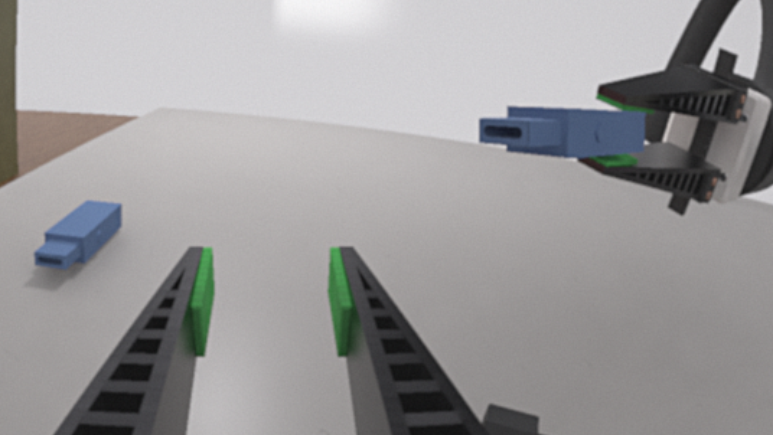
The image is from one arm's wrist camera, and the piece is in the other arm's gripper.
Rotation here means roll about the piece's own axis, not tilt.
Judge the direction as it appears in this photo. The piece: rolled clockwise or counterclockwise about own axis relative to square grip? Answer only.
Counterclockwise
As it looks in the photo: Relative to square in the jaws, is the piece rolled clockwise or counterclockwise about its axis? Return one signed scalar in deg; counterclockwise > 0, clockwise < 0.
18
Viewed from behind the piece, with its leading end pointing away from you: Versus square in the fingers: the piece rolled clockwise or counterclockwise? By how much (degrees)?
18 degrees clockwise
